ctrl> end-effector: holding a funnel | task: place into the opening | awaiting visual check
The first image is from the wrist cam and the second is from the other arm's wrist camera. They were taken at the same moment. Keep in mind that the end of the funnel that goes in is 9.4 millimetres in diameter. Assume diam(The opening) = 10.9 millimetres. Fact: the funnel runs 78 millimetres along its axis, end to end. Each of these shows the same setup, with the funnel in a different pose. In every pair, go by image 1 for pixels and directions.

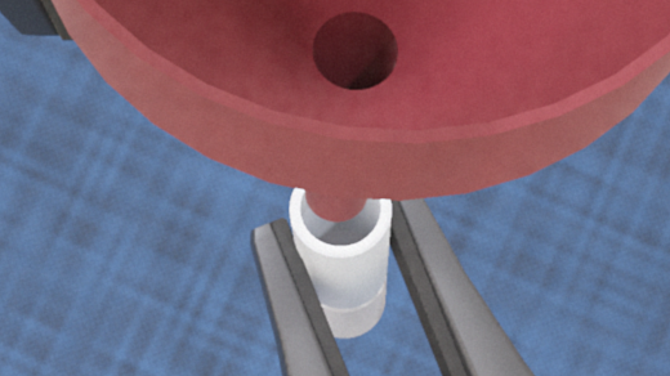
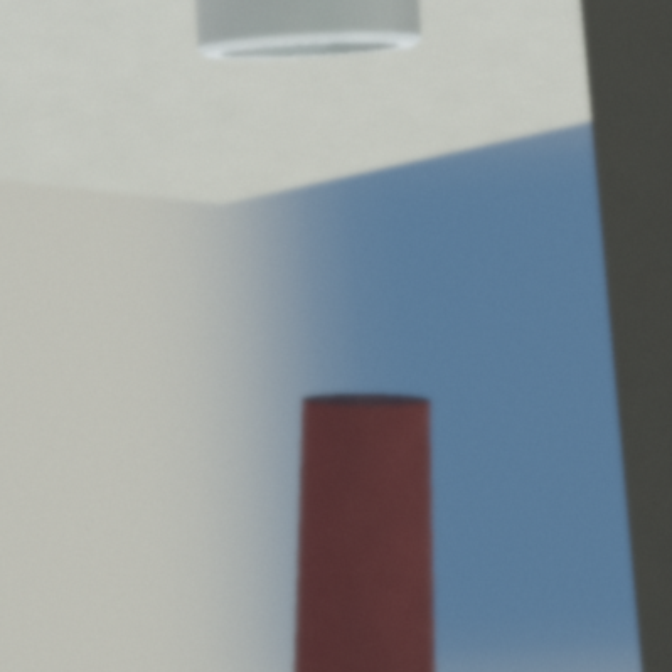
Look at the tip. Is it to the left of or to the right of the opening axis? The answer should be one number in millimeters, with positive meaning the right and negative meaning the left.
-0.4

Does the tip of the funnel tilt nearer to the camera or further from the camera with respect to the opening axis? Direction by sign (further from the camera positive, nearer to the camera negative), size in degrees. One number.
+0.3

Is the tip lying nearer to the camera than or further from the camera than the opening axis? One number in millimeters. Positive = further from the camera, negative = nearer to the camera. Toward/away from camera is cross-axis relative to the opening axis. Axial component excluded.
-5.1
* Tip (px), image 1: (336, 191)
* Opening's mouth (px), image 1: (340, 207)

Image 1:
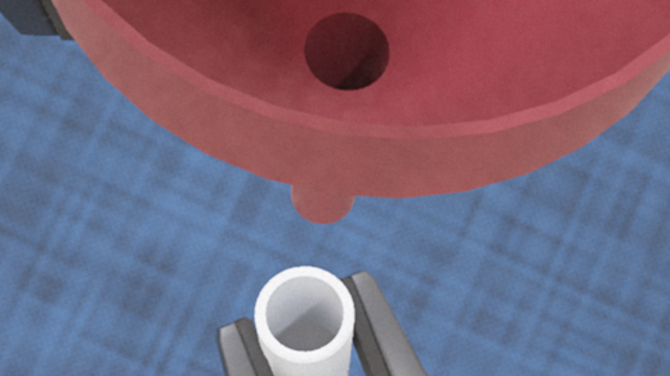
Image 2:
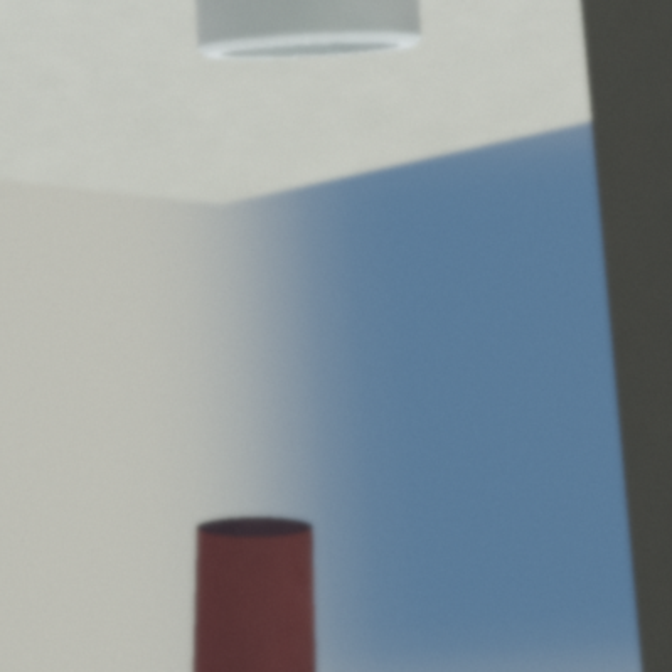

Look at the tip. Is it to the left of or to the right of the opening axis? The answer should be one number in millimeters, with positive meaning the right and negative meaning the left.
+2.6

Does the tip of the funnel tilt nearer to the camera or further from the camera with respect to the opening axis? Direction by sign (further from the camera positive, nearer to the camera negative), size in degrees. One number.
0.0

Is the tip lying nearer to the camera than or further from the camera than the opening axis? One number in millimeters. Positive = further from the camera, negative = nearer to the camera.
+6.8
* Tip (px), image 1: (322, 194)
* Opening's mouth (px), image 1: (304, 313)

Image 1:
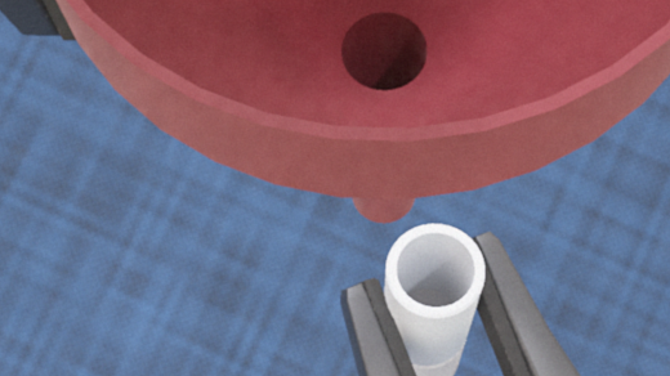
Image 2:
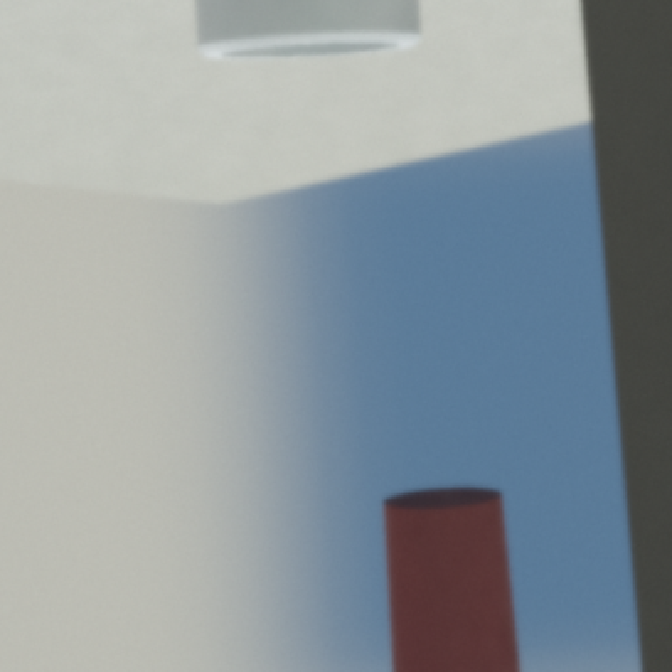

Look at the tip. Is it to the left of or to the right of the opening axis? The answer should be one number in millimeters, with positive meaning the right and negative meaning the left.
-7.7

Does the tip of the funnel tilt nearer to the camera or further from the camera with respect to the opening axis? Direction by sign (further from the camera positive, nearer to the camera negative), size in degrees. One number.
+1.8
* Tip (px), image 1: (383, 192)
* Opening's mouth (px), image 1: (435, 269)

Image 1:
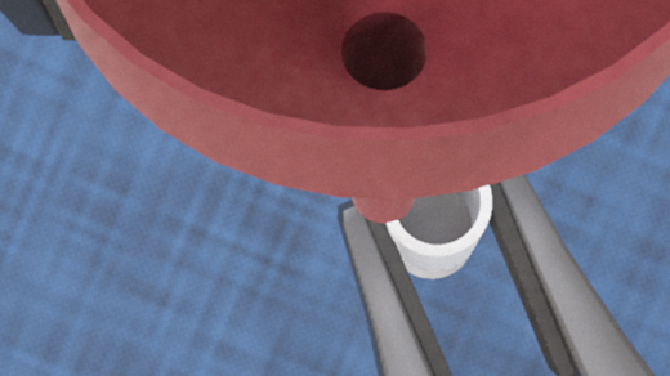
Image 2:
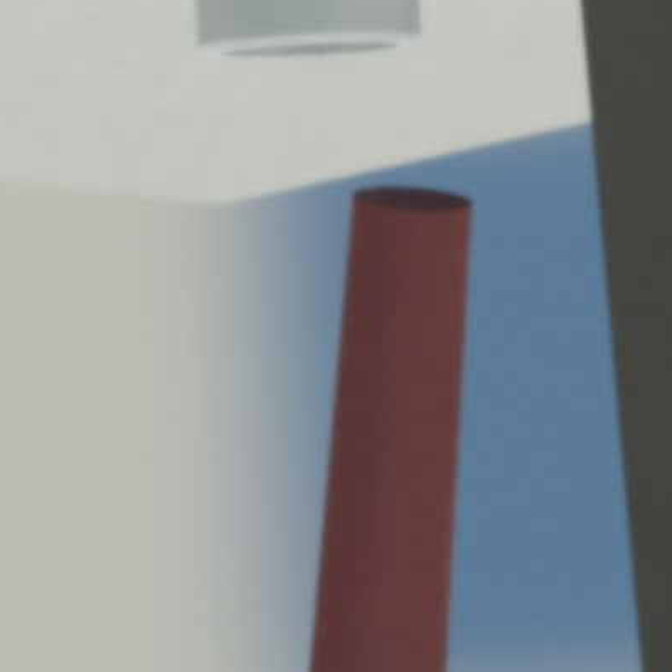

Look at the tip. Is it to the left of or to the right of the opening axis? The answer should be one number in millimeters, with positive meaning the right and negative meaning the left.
-6.5

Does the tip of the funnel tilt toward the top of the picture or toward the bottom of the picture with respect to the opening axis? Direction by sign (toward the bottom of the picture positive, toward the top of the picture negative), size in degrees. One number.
+12.4

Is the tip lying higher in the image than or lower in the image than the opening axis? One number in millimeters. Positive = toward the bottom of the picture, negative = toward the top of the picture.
0.0
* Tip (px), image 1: (383, 192)
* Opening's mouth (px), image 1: (437, 201)

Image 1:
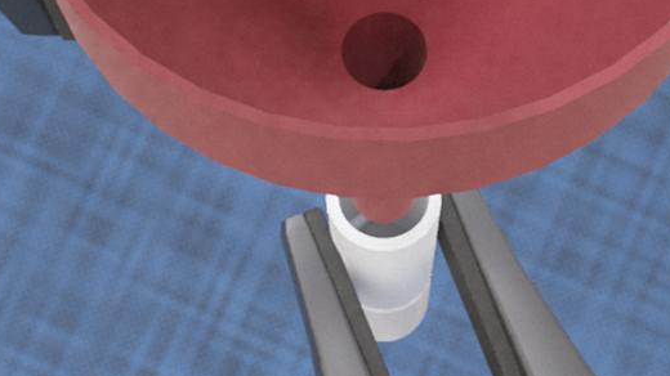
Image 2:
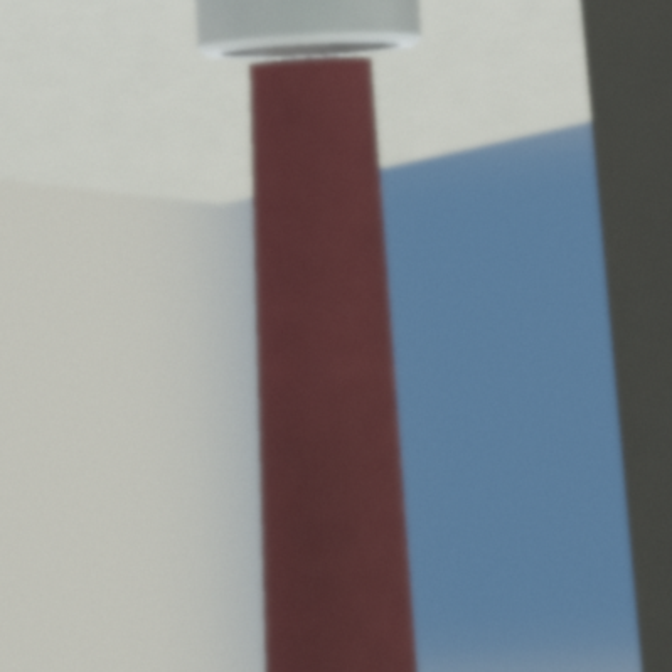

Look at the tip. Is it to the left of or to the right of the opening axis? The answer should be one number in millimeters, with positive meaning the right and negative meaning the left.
0.0

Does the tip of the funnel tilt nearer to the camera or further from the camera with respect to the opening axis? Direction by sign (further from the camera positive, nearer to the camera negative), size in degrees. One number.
0.0

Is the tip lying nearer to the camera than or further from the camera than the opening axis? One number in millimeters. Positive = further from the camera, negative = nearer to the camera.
0.0
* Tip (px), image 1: (383, 192)
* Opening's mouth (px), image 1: (383, 194)
